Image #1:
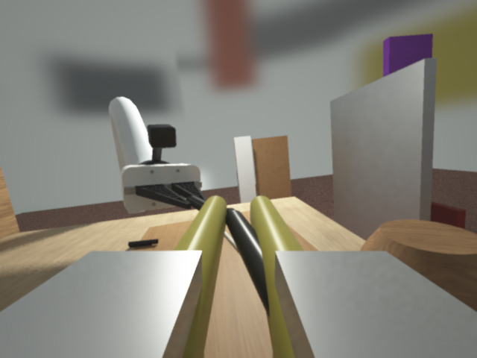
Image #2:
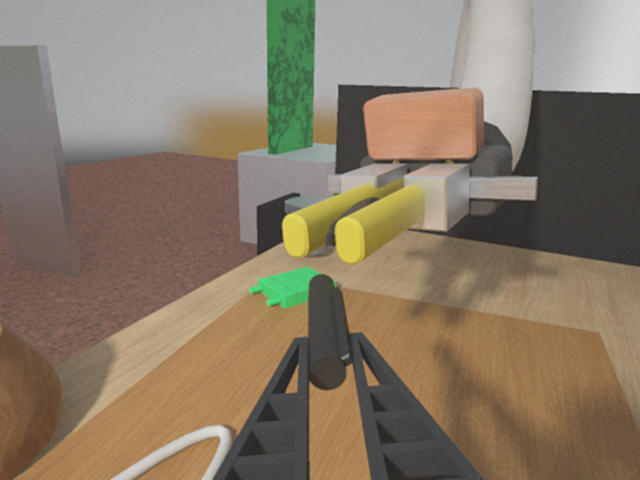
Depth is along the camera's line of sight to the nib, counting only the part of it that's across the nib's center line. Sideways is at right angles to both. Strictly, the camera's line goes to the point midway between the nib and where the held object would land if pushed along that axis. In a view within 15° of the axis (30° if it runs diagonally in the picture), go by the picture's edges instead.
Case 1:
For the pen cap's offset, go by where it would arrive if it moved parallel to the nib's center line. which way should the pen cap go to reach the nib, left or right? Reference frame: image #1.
right
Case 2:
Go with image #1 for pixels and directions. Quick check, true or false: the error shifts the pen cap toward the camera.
False
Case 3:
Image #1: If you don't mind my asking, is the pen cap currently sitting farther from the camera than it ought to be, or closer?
farther
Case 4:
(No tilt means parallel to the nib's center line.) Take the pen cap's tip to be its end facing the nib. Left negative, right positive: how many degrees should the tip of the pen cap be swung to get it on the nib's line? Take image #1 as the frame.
-18°
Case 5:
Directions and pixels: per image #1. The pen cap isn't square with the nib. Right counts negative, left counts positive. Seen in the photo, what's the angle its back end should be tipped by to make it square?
-18°
